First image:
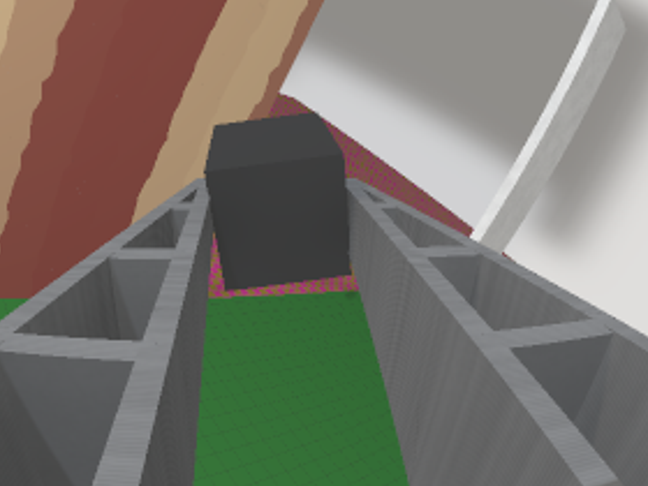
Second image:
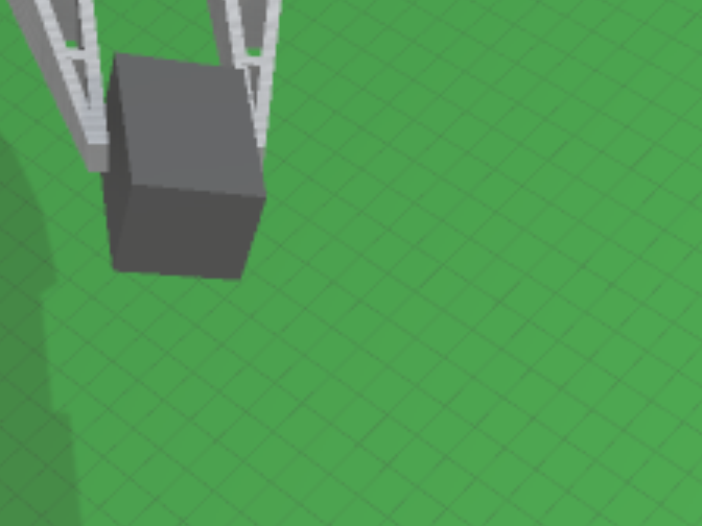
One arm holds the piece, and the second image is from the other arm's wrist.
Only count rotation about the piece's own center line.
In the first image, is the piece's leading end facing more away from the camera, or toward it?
Away

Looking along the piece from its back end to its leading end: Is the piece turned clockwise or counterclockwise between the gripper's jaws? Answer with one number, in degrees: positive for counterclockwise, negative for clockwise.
8

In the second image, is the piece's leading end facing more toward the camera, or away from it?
Toward

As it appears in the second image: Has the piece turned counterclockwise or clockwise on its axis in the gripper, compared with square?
Clockwise

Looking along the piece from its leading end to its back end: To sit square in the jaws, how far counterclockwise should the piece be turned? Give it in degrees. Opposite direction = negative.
8
